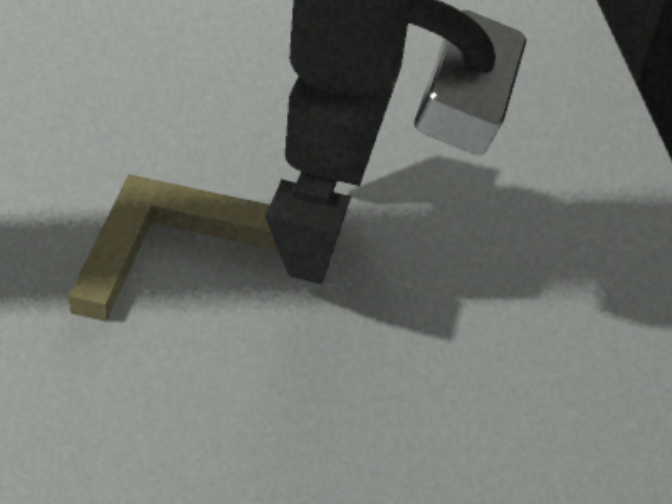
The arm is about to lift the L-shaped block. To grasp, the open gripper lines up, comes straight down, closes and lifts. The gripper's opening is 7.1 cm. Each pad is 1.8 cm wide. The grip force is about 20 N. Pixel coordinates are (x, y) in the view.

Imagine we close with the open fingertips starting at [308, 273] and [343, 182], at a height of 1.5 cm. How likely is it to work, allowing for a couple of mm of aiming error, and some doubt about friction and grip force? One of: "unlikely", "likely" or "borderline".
borderline
